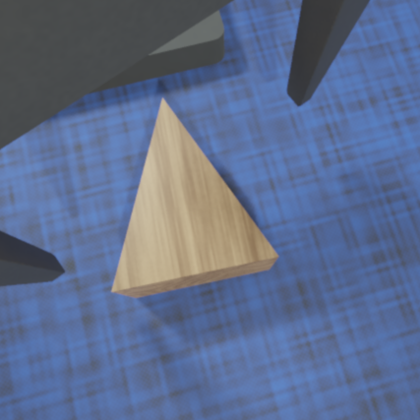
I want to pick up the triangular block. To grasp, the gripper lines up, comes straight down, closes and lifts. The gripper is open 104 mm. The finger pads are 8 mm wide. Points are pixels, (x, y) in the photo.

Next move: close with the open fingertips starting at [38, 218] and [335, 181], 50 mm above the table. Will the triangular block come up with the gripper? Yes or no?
No
